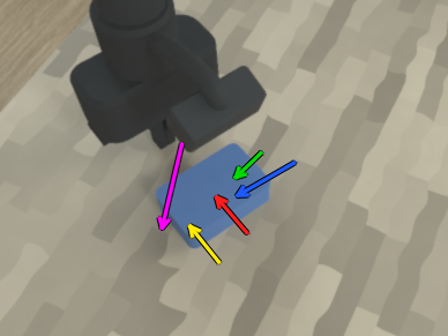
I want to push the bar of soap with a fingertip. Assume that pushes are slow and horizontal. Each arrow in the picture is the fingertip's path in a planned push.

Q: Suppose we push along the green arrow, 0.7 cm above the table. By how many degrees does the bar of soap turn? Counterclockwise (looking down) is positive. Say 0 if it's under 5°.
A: 0
